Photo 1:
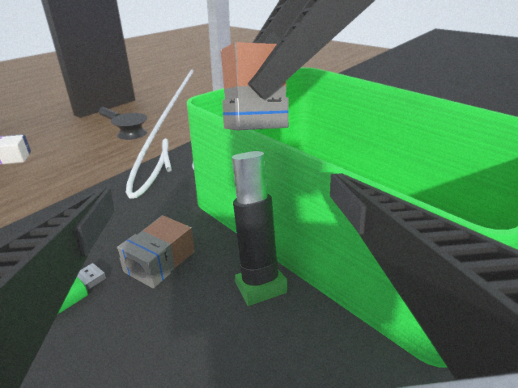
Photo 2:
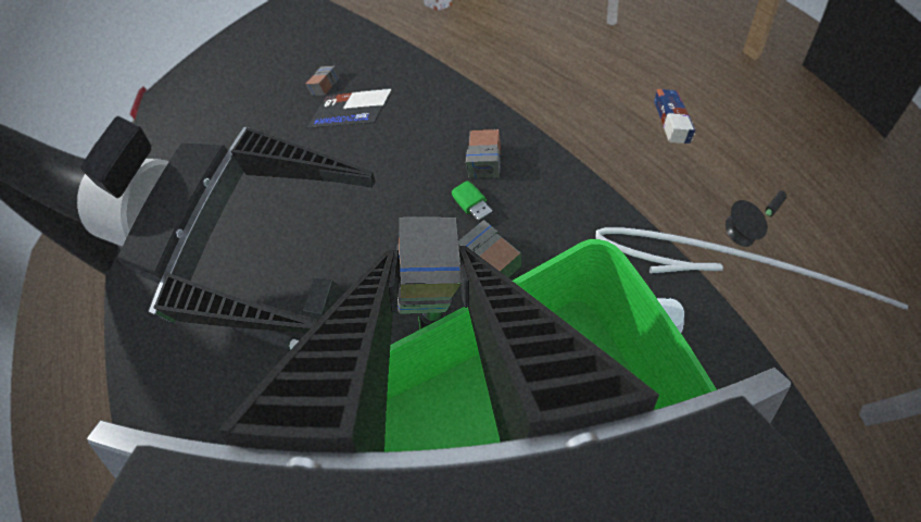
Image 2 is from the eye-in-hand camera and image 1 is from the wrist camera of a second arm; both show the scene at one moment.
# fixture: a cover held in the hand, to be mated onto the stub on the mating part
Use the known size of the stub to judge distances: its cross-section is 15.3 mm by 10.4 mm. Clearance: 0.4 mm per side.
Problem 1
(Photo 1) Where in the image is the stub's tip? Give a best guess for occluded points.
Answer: (247, 155)
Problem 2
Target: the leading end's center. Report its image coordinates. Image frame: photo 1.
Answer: (255, 128)
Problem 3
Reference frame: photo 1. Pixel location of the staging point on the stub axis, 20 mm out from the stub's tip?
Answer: (243, 112)
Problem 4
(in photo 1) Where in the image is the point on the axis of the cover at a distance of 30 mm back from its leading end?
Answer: (253, 57)
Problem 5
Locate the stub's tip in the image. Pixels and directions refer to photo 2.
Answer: (431, 288)
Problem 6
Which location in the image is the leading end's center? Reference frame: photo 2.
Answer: (421, 283)
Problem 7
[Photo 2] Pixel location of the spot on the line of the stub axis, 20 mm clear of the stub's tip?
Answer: (430, 267)
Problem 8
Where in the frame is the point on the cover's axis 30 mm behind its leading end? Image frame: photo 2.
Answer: (428, 254)
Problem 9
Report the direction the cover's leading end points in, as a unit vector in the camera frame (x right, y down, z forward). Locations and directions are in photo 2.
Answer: [-0.18, 0.38, 0.91]
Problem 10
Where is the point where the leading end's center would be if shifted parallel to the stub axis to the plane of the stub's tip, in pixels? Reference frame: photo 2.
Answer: (422, 296)
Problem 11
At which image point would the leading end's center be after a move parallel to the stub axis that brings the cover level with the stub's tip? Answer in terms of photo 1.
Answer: (258, 155)
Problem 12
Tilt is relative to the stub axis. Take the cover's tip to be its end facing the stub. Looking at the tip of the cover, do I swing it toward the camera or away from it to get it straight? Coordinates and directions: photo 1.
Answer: Away
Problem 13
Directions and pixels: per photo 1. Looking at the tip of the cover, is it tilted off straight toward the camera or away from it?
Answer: Toward
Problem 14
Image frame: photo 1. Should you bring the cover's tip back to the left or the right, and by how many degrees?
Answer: The right, 3°
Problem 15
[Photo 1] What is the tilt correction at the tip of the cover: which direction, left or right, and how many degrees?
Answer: Right, 3°
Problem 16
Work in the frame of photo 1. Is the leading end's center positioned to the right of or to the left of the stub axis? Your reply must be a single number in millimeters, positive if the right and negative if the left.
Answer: 5
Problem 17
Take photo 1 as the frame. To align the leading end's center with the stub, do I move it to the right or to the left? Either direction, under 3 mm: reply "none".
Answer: Left
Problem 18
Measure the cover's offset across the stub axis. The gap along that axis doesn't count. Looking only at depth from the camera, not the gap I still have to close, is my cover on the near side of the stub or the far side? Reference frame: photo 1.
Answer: It's on the near side.
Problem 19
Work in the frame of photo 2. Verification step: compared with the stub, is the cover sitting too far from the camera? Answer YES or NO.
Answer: NO
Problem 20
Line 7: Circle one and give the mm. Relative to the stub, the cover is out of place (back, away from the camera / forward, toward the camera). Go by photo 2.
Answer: Forward, toward the camera, 3 mm
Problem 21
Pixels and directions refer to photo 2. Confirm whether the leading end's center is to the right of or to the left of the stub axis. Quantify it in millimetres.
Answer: Left, 4 mm
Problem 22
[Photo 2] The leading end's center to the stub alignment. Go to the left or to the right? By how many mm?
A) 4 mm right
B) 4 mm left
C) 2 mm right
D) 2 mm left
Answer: A
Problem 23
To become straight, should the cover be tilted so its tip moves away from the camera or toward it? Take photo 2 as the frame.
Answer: It should be tilted so its tip moves toward the camera.
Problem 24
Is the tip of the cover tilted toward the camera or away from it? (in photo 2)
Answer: away
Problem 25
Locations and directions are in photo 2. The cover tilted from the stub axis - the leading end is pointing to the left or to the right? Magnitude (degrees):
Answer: Left, 7°
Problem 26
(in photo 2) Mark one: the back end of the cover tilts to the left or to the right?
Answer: right
